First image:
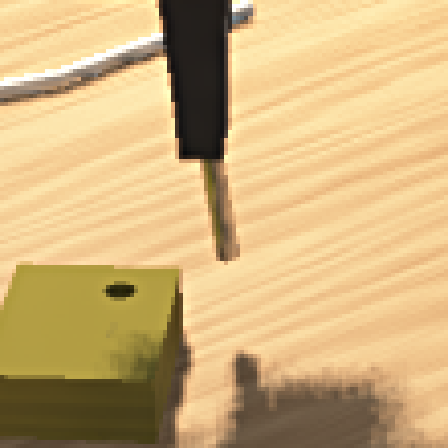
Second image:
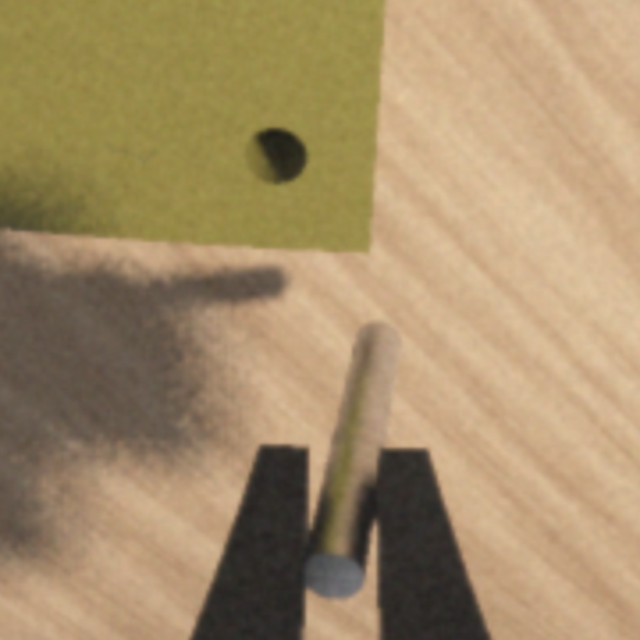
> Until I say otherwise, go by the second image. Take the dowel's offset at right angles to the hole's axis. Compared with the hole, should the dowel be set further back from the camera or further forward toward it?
Further forward
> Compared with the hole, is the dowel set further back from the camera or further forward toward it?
Further back
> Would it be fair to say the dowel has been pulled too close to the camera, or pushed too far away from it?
pushed
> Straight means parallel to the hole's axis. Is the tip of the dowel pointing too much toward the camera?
No
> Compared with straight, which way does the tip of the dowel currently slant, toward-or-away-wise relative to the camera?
Away from the camera
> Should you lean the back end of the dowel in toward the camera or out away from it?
away
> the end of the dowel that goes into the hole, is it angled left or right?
right
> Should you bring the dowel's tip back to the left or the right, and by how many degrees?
The left, 7°
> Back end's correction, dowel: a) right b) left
a
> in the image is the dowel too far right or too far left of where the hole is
too far right
